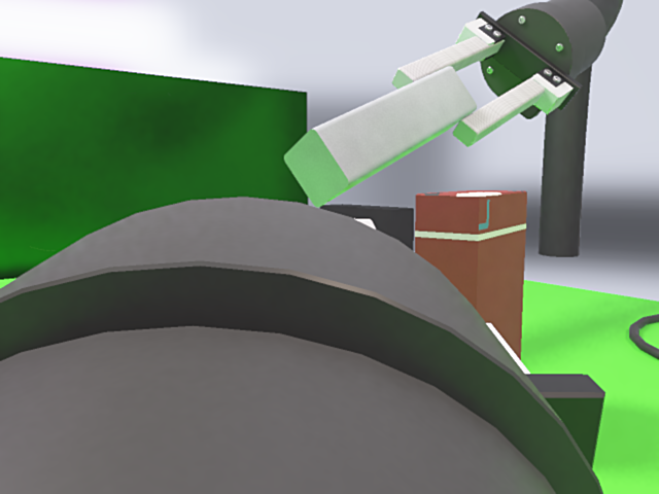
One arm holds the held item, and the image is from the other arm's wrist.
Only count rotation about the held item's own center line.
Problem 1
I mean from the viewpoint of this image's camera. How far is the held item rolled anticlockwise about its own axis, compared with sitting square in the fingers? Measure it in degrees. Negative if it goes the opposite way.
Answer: -20
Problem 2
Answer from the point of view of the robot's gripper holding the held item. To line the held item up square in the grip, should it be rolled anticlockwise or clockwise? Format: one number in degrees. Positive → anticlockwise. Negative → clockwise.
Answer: -20
